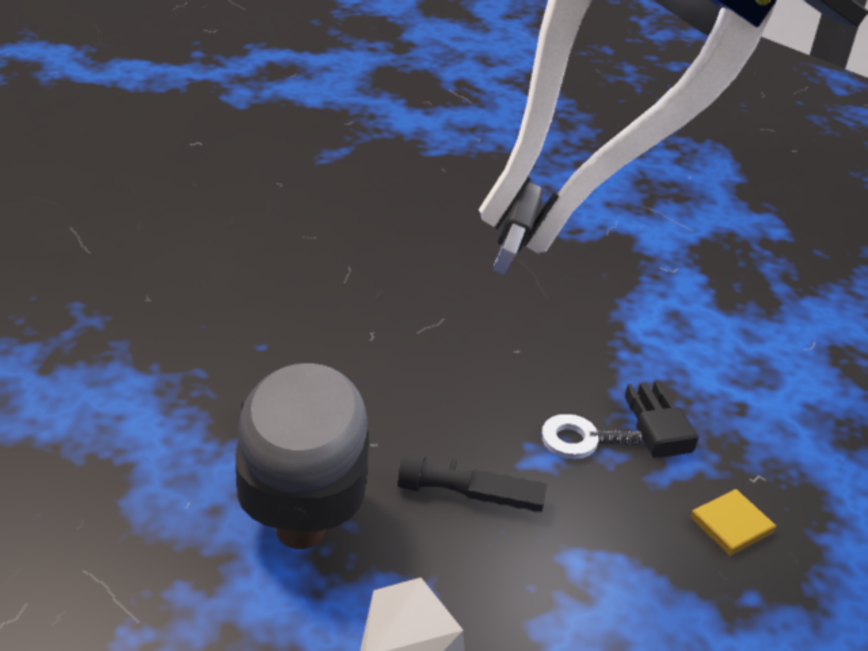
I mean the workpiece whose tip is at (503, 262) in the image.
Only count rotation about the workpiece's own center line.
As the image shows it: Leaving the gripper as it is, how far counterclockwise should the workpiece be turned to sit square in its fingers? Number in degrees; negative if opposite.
-13.2
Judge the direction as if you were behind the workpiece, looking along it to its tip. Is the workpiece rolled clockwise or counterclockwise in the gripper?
clockwise
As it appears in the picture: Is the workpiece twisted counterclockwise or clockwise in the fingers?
counterclockwise
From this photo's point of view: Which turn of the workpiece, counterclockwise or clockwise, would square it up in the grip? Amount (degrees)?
13.2° clockwise
